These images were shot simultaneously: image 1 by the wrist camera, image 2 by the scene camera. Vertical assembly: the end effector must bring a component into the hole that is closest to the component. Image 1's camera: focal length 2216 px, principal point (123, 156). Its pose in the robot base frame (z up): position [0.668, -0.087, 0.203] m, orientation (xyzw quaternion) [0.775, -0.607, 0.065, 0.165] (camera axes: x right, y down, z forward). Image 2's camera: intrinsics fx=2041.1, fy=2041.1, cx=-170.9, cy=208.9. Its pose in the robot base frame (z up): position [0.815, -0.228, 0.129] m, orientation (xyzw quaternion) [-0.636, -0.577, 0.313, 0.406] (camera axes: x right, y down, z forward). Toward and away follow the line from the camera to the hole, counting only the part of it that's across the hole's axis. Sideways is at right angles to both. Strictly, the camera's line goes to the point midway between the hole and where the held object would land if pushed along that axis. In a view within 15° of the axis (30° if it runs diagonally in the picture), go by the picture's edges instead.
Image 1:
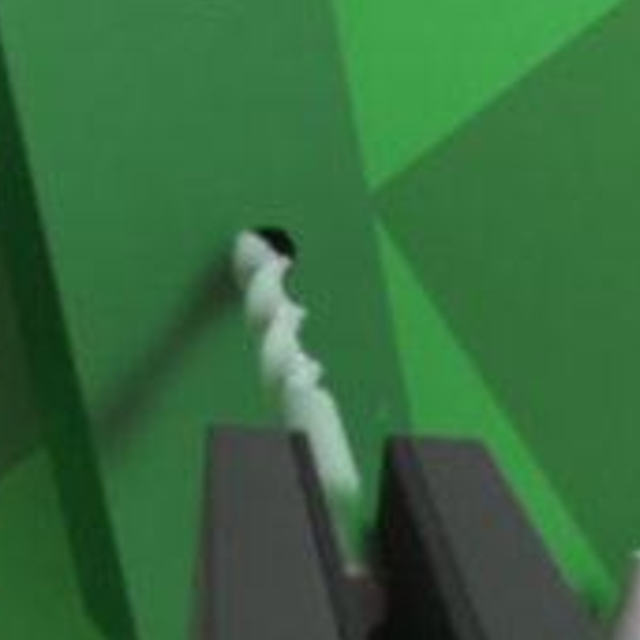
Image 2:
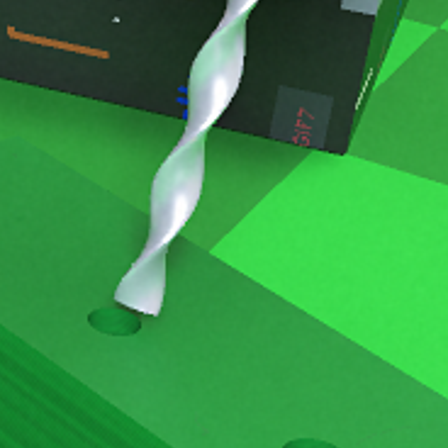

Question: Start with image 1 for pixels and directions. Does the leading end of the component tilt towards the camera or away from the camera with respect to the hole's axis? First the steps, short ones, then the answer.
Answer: Leading end at (257, 252)
30 mm back along its center line: (293, 381)
If it were straight, that would be at (398, 338)
The difference has a component of 59.3 px towards the camera
At about 11.7 px/mm, that's 59.3 / 11.7 = 5.1 mm
Its rear end leans asin(5.1 / 30) = 10° that way, so its leading end points away from the camera
Answer: Away
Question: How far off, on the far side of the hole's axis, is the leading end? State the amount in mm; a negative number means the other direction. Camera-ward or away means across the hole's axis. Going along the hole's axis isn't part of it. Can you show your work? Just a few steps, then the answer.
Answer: Image 1: leading end at (257, 252), hole at (267, 255)
Image 2: leading end at (135, 306), hole at (114, 321)
Let g be the gap along the axis, d the offset away from image 1's camera, and s the offset downward in image 1
s ≈ 0.2 mm
In image 1 it looks -0.8 mm out along the axis: 0.42 g + 0.91 d = -0.8
In image 2 it looks 1.9 mm out along the axis: 0.86 g - 0.02 d + 0.51 s = 1.9
Solving: g = 2.0 mm, d = -1.8 mm
Answer: -1.8
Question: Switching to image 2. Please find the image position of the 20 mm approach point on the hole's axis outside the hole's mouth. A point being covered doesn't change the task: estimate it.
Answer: (142, 148)
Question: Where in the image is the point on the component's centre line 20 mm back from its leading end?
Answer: (198, 123)
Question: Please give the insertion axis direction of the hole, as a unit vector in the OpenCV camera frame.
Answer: [-0.07, 0.88, 0.47]
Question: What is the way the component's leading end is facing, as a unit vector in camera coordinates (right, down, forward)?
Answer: [-0.27, 0.92, 0.27]
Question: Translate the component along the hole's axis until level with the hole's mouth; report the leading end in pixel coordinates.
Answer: (132, 323)
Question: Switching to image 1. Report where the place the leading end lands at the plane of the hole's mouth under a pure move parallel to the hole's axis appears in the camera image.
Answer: (249, 247)
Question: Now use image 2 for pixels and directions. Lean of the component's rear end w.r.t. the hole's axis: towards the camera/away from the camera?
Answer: Away
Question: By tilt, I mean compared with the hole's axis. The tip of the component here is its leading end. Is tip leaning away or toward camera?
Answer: toward
